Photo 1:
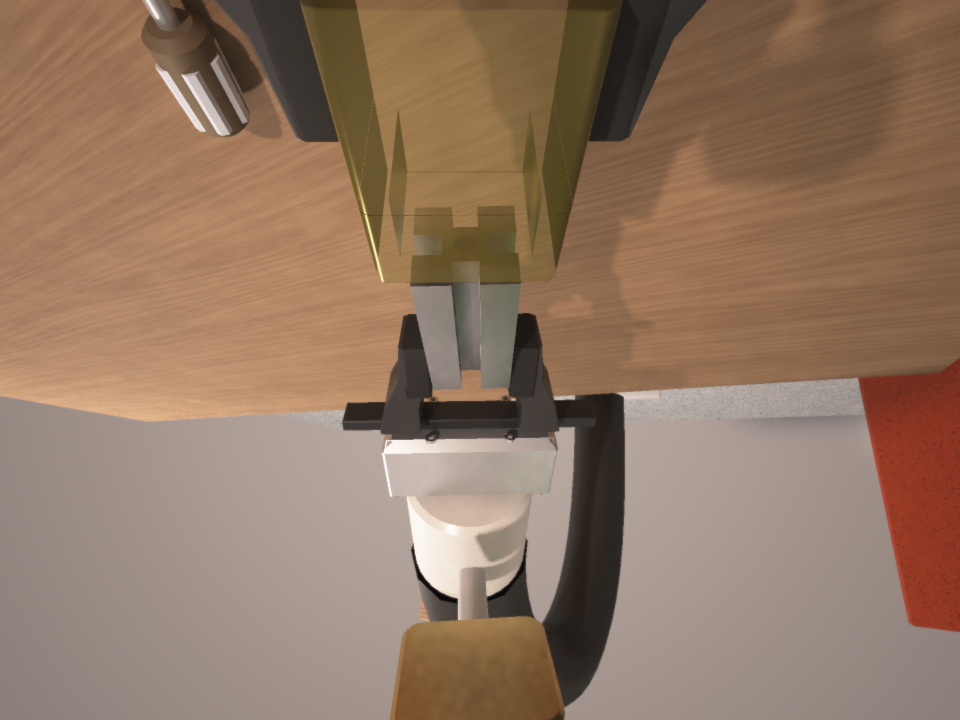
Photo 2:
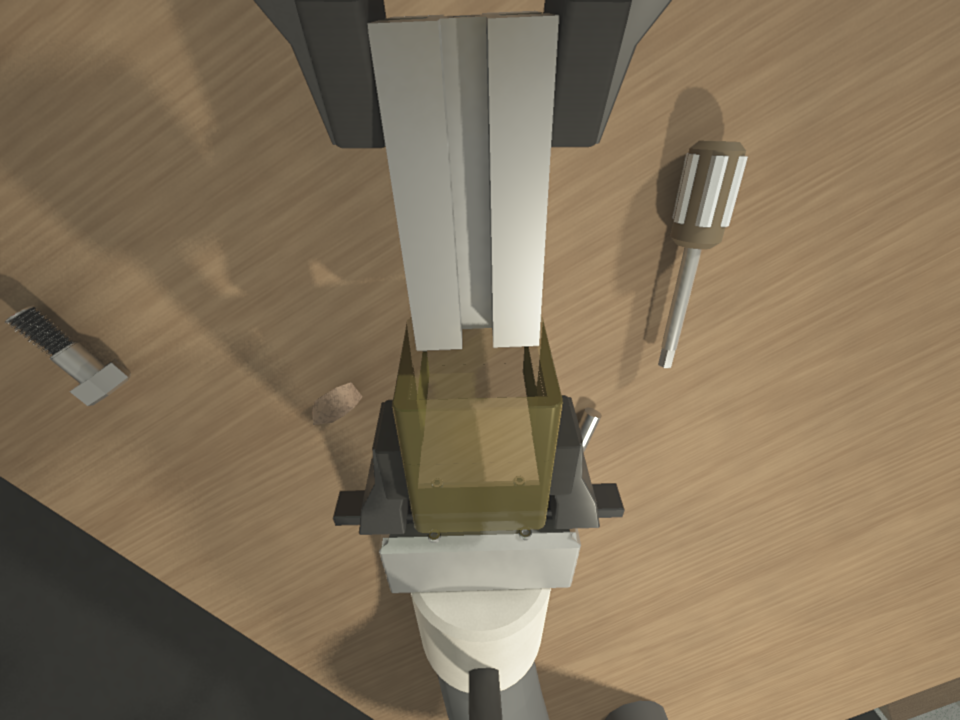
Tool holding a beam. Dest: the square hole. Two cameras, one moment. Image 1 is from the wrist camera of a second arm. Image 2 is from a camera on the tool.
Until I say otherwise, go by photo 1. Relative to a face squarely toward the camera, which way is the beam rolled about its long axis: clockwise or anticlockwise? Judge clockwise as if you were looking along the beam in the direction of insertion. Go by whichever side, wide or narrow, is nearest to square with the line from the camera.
Anticlockwise

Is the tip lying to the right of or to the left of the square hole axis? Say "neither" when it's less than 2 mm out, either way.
neither

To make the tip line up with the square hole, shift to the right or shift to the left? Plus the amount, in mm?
0.3 mm right

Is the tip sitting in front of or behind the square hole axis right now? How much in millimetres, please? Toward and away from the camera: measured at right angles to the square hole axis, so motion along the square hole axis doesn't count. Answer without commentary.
2.5 mm behind

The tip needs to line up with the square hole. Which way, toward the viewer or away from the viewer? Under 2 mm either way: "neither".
Toward

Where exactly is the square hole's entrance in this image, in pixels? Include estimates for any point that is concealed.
[465, 218]

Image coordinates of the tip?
[465, 243]

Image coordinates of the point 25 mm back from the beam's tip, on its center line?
[467, 297]

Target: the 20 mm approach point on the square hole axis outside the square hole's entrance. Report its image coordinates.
[466, 269]

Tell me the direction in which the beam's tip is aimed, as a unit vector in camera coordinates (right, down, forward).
[-0.01, -0.49, -0.87]

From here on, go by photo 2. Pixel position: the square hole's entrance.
[476, 354]

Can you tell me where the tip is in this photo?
[476, 314]

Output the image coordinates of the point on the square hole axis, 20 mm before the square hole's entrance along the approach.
[474, 293]

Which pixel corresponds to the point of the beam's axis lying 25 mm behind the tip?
[472, 225]

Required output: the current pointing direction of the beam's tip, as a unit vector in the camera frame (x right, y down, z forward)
[0.03, 0.78, 0.63]

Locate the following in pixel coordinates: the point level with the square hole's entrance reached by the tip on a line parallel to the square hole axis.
[477, 349]

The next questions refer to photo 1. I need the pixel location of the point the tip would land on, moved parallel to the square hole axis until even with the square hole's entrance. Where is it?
[464, 211]
